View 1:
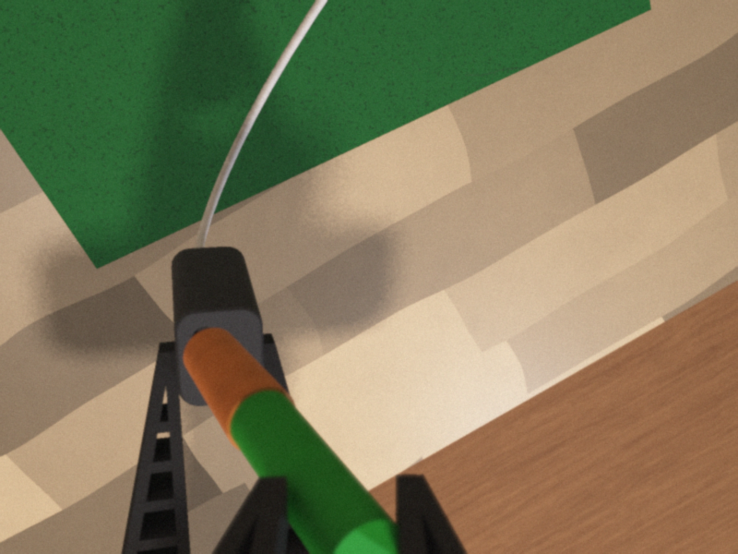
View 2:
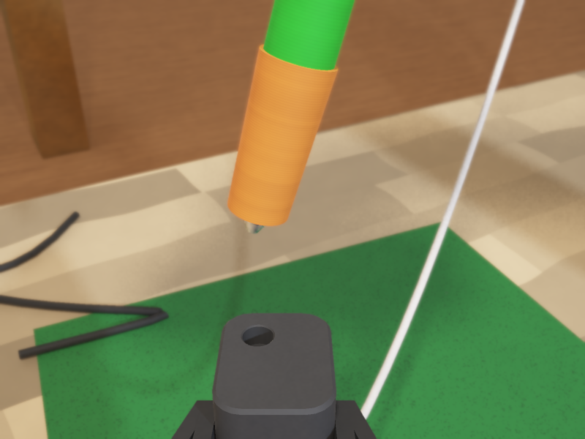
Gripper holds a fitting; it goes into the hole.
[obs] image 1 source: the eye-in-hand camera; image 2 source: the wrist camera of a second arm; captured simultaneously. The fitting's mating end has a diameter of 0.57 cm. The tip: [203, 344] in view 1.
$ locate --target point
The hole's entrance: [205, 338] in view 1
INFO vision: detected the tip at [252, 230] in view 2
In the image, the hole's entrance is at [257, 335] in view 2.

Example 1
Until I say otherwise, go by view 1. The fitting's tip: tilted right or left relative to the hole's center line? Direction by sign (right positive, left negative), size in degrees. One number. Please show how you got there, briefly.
Tip at [203, 344]
50 mm back along its center line: [291, 458]
If it were straight, that would be at [219, 476]
The difference has a component of 74.3 px right
At about 5.71 px/mm, that's 74.3 / 5.71 = 13.0 mm
Its rear end leans asin(13.0 / 50) = 15° that way, so its tip points left
Answer: -15
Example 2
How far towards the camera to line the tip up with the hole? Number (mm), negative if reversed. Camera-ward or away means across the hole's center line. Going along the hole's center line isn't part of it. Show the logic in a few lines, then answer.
View 1: tip at [203, 344], hole at [205, 338]
View 2: tip at [252, 230], hole at [257, 335]
Let g be the gap along the axis, d the offset away from view 1's camera, and s the offset to the right in view 1
s ≈ -0.6 mm
In view 1 it looks 1.3 mm out along the axis: 0.46 g + 0.89 d = 1.3
In view 2 it looks 21.0 mm out along the axis: 0.78 g - 0.63 d - 0.01 s = 21.0
Solving: g = 19.8 mm, d = -8.8 mm
Answer: -8.8
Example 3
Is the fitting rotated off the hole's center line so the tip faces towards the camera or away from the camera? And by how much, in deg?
0°
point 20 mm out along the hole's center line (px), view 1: [209, 376]
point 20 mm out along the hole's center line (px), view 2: [255, 252]
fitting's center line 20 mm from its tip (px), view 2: [276, 140]
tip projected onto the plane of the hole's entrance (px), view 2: [255, 309]
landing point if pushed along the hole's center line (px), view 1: [199, 308]
